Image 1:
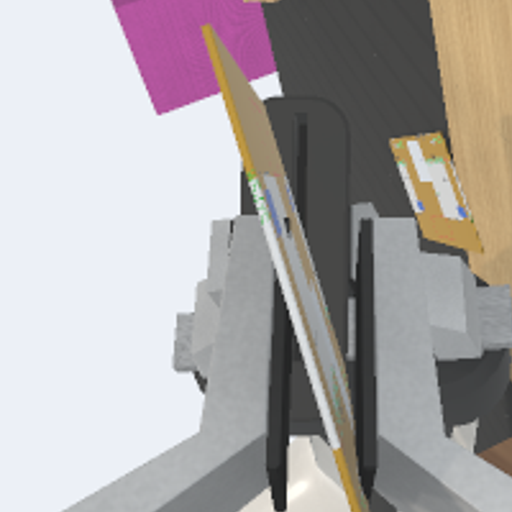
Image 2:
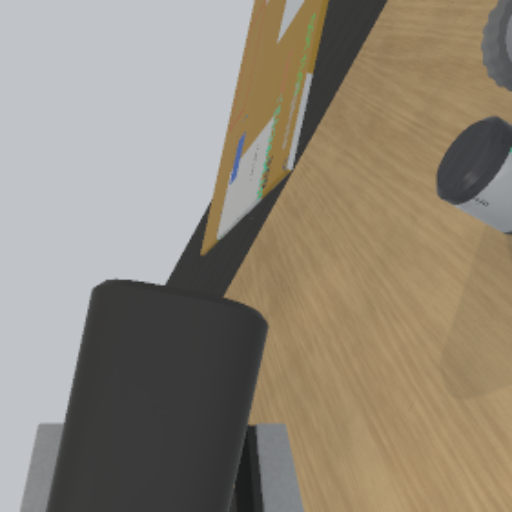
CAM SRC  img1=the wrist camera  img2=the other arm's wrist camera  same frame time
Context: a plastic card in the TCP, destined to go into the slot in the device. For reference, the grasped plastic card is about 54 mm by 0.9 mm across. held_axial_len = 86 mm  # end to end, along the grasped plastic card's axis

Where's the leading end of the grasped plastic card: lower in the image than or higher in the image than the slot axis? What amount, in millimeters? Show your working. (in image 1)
Tip at [303, 238], slot at [299, 238]
Gap along the axis ≈ 23.7 mm
Pushed straight in, it lands at [304, 231]
Its miss has a component of 7.3 px up in the image
Scale that way ≈ 4.44 px/mm
Offset = 7.3 / 4.44 = 1.6 mm
Final answer: 1.6 mm higher
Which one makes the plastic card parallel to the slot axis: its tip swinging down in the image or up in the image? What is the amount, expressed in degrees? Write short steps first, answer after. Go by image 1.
Tip at [303, 238]
50 mm back along its center line: [298, 264]
If it were straight, that would be at [298, 264]
The difference has a component of 0.0 px down in the image
At about 7.29 px/mm, that's 0.0 / 7.29 = 0.0 mm
Its rear end leans asin(0.0 / 50) = 0° that way
Final answer: 0°
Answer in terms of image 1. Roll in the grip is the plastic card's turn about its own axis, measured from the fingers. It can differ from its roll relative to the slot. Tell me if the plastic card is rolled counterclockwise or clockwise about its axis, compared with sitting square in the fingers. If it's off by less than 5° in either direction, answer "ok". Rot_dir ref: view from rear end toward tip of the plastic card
Counterclockwise
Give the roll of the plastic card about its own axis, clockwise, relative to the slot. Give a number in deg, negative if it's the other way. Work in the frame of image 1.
-18
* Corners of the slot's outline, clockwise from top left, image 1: [295, 113], [307, 113], [304, 361], [292, 361]
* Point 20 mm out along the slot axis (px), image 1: [298, 245]
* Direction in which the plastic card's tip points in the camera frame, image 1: [-0.01, -0.05, 1.00]
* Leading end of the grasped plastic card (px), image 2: [235, 223]
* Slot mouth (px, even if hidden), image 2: [203, 341]
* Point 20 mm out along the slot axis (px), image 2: [225, 238]
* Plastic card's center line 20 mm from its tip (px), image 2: [257, 119]
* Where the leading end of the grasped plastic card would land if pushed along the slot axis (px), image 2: [209, 343]
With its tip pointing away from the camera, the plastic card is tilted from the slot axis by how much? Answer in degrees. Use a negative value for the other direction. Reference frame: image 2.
0
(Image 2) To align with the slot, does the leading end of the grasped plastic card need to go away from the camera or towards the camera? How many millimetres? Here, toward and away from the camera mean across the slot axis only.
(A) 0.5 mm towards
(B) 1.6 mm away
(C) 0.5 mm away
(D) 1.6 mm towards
D
